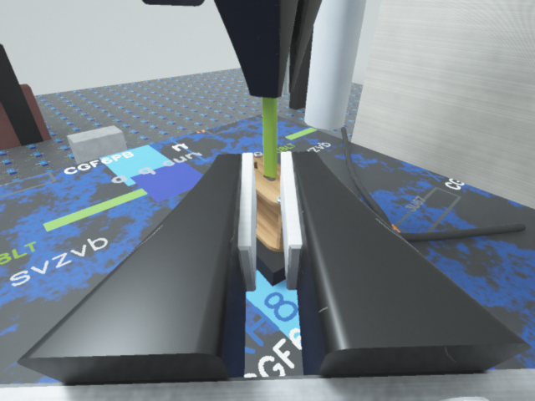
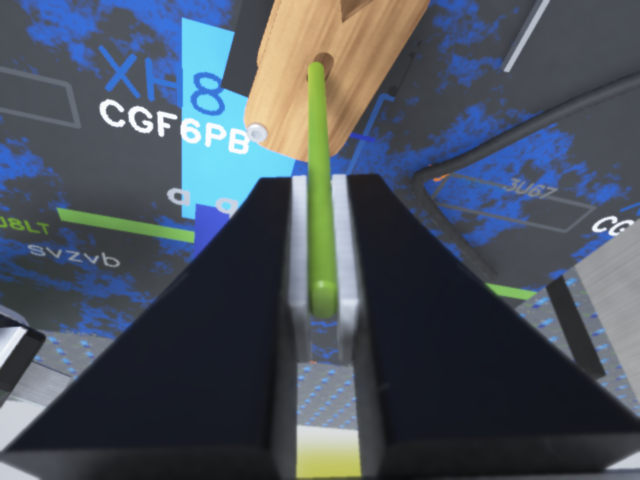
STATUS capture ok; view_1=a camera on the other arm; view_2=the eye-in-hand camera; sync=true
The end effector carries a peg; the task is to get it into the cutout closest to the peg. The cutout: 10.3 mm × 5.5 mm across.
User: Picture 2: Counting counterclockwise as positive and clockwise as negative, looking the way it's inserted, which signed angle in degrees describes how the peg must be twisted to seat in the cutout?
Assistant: -25°
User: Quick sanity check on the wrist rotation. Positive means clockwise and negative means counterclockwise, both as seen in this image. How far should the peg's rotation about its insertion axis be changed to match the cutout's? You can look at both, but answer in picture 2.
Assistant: 25°
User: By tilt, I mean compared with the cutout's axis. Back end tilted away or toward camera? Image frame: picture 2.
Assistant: toward
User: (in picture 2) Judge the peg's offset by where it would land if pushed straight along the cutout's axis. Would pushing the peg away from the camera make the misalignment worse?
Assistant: Yes
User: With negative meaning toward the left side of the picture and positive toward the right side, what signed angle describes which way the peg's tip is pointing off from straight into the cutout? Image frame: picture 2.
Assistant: -2°
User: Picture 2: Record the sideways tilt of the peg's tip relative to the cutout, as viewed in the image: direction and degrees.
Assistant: Left, 2°
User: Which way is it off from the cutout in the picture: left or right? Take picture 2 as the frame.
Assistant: Left
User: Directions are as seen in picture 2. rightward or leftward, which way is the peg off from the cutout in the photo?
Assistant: leftward
